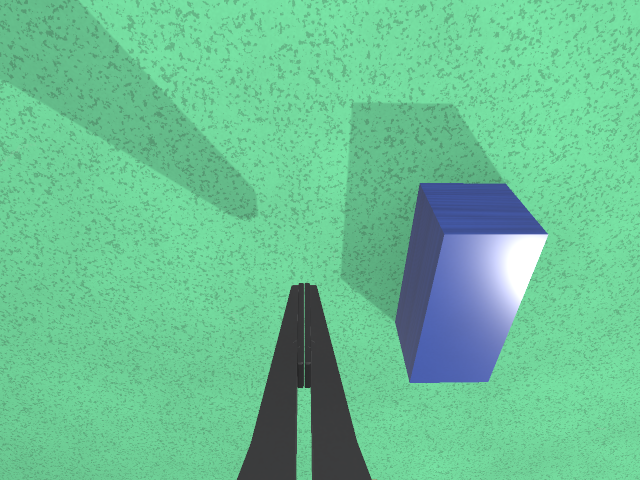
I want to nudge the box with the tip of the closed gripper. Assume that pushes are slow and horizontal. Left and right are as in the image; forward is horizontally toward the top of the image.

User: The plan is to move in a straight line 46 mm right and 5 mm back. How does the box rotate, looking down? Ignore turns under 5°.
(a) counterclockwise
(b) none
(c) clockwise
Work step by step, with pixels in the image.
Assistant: The push goes from (304, 294) to (449, 303).
In the image, it goes mostly right.
The center of mass is at (455, 287). Projected to the push's height, it's at (462, 303).
The push's line passes through the center of mass.
Pushing right, through the center of mass, slides it with almost no turn.
Answer: b
